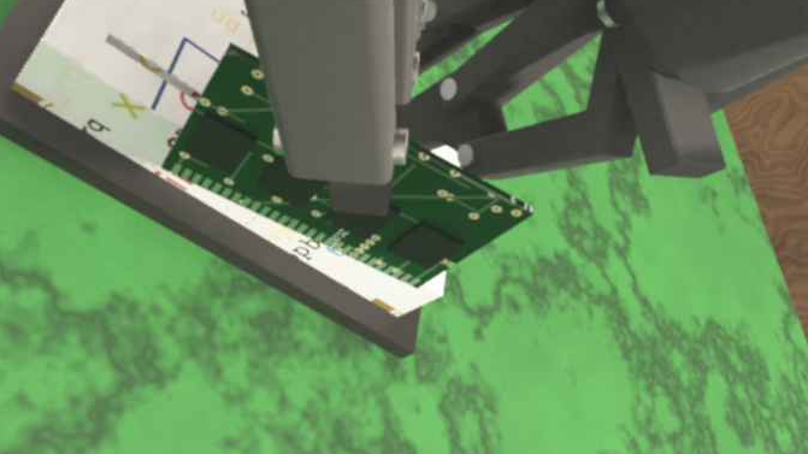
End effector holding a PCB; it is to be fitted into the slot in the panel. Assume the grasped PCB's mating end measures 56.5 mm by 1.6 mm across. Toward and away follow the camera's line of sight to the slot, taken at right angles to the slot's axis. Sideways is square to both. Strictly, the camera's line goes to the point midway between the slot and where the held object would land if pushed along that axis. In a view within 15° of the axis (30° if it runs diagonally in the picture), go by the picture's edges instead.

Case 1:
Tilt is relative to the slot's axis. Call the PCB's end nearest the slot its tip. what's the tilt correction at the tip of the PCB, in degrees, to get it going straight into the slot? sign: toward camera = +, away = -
+9.4°

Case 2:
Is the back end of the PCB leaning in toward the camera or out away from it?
toward

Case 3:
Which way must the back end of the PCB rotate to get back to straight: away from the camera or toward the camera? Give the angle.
Away from the camera, 9.4°

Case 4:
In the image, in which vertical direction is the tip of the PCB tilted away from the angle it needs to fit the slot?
Down

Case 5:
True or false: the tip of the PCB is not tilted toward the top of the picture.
True

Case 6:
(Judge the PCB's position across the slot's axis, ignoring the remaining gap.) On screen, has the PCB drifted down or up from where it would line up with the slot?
Down
